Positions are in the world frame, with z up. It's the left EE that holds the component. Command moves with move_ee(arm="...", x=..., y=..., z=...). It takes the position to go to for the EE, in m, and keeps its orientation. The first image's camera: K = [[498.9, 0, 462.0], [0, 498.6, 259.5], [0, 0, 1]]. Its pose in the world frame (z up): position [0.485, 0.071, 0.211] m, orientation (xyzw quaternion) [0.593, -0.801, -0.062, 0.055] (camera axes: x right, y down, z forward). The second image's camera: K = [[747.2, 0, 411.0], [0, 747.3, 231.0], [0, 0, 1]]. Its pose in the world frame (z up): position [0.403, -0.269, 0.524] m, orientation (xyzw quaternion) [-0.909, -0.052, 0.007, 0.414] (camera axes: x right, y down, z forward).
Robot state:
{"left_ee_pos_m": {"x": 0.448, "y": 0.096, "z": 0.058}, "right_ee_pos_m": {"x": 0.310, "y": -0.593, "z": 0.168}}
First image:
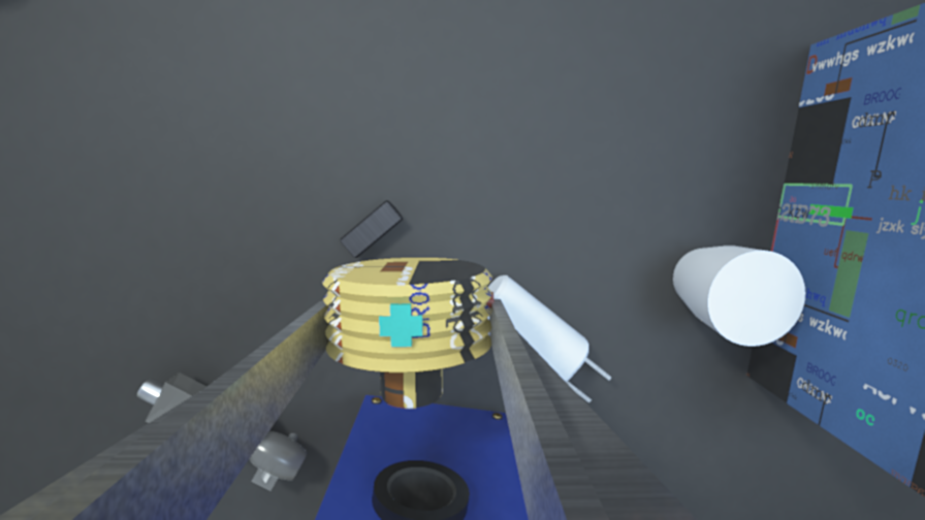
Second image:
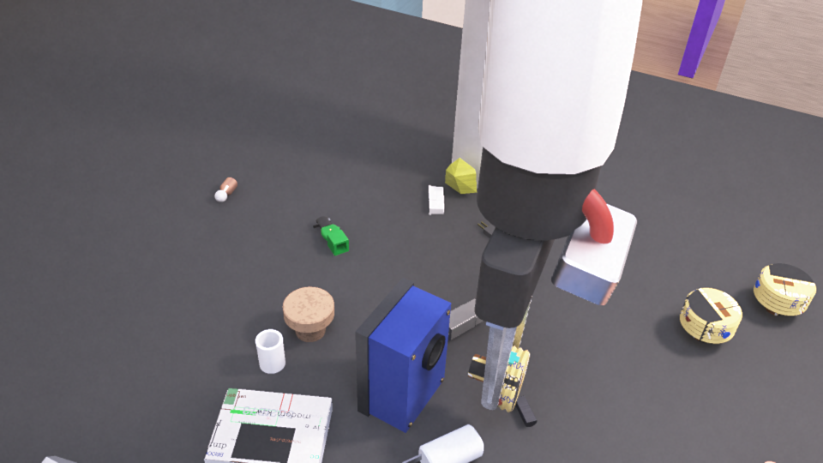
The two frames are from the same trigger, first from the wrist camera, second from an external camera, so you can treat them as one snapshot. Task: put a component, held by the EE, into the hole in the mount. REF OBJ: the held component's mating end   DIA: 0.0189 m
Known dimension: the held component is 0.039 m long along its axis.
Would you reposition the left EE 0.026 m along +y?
move_ee(arm="left", x=0.448, y=0.122, z=0.058)
